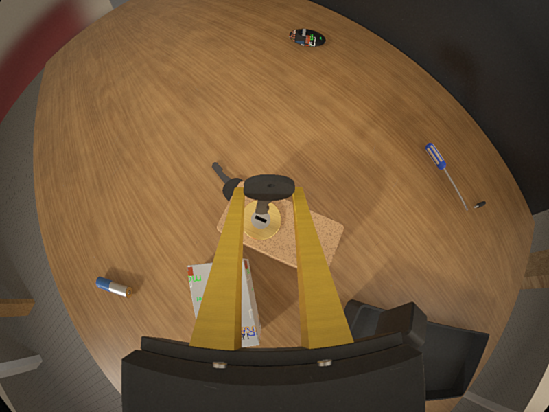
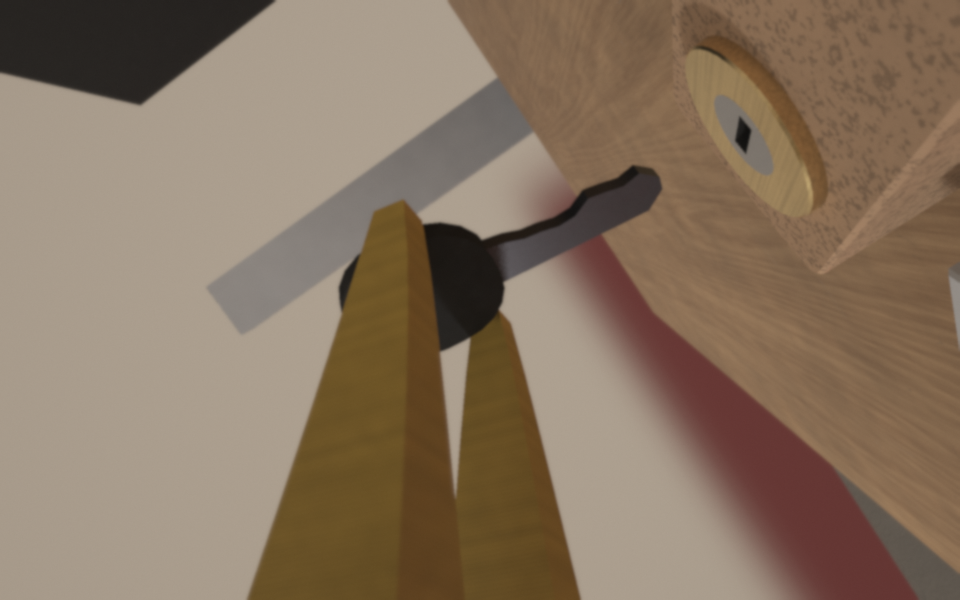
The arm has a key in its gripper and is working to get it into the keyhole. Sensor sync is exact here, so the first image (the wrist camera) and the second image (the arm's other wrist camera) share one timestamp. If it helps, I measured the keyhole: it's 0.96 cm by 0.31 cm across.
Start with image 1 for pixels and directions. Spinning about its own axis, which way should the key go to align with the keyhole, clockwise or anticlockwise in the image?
It should go clockwise.
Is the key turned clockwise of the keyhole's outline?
No.
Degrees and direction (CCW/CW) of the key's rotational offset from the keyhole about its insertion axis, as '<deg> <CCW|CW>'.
25.3 CCW
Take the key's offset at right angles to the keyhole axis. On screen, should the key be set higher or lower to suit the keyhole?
lower
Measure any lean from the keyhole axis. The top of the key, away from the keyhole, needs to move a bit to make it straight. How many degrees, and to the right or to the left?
7.0° to the left
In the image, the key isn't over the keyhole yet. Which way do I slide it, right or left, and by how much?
Left, 1.0 mm
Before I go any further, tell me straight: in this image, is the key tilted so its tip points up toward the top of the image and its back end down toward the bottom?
No
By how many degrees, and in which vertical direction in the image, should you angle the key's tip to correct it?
3.9° up
